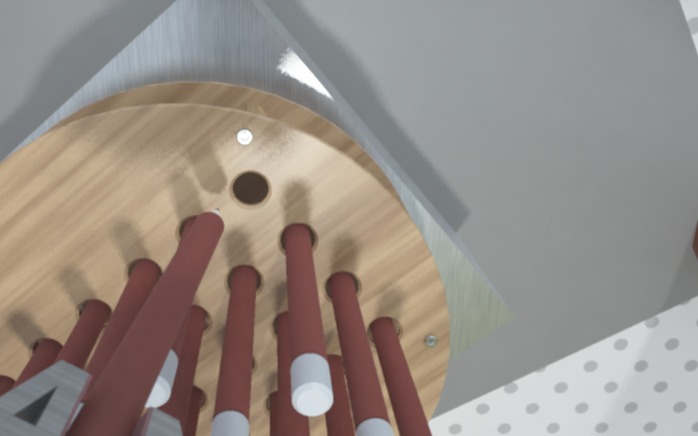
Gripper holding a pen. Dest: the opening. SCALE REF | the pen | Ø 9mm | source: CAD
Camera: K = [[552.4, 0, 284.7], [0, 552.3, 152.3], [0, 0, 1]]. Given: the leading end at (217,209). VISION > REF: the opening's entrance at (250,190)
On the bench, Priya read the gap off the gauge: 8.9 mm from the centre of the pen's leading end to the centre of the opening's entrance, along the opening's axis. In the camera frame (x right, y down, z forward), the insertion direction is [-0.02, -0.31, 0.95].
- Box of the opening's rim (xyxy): [232, 173, 268, 207]
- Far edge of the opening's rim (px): (247,206)
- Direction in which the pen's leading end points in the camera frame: [0.06, -0.24, 0.97]
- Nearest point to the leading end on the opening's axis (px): (249,200)
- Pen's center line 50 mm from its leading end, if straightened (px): (197,295)
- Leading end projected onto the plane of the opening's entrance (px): (220,199)

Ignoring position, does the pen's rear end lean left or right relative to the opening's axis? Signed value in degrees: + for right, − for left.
-5

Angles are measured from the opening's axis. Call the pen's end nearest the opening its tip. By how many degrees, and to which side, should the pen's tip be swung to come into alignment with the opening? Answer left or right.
5 degrees, left

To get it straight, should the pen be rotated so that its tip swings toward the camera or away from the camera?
Toward the camera

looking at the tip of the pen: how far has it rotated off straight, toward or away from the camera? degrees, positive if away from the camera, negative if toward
+3°

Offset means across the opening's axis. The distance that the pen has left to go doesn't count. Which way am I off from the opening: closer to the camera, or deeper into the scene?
Deeper into the scene.
